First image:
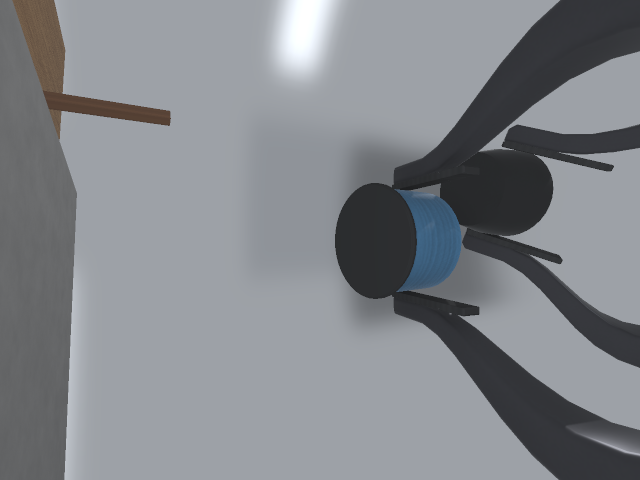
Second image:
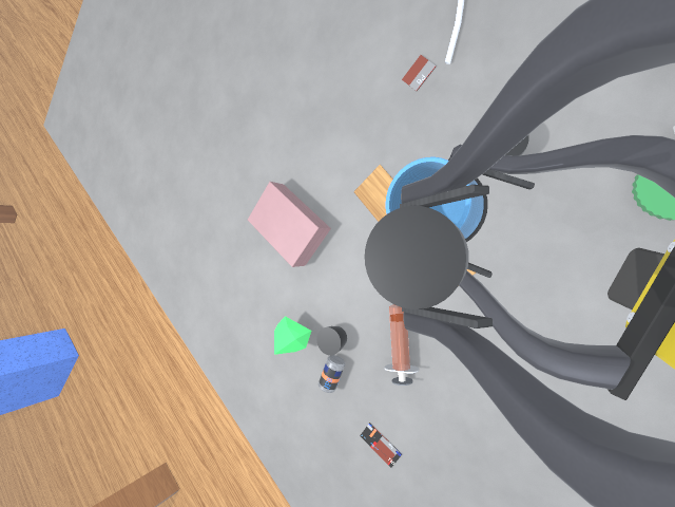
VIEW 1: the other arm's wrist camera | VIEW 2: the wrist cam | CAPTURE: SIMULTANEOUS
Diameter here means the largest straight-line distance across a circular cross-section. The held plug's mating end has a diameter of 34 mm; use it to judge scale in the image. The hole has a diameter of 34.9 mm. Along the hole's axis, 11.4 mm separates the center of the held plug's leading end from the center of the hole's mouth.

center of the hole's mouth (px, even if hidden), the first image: (418, 240)
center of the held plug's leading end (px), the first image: (469, 189)
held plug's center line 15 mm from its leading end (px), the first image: (493, 192)
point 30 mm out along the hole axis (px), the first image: (462, 240)
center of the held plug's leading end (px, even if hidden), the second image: (429, 256)
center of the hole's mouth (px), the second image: (425, 201)
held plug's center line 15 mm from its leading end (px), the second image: (419, 257)
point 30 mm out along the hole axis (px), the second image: (397, 191)
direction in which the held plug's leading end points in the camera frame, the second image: [0.50, -0.02, 0.87]
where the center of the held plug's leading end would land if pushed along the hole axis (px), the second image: (438, 255)
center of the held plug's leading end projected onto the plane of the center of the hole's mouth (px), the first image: (451, 186)
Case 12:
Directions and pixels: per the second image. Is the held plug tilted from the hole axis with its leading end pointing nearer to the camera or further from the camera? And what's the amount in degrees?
4 degrees further
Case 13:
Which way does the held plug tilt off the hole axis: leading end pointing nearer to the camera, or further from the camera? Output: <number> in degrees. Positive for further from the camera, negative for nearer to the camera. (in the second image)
4
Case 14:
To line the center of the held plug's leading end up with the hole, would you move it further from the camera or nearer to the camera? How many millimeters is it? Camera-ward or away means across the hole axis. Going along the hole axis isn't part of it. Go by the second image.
11.2 mm further
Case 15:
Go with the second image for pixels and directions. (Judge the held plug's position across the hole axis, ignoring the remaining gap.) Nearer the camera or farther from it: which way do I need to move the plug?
Farther from it.
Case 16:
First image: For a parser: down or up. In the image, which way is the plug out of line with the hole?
up
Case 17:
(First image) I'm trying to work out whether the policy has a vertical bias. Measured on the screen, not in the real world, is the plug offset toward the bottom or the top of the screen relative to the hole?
Top
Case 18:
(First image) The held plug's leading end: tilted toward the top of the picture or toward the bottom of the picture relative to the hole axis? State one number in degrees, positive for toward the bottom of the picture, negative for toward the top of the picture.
0
